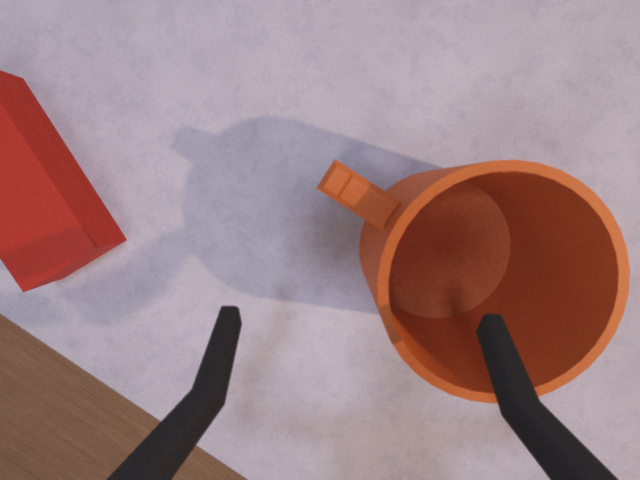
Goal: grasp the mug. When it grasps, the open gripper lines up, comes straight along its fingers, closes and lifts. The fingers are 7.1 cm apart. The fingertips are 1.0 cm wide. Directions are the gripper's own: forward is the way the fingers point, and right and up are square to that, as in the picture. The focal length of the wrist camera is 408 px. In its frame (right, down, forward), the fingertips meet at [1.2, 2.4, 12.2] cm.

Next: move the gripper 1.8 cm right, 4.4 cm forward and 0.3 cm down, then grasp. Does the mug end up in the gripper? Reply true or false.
true

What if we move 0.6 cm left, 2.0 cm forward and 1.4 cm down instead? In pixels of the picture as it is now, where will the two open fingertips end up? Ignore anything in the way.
[238, 294] and [437, 300]

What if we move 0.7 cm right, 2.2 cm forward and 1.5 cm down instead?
[276, 293] and [472, 299]

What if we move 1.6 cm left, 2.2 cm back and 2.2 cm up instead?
[138, 334] and [456, 345]
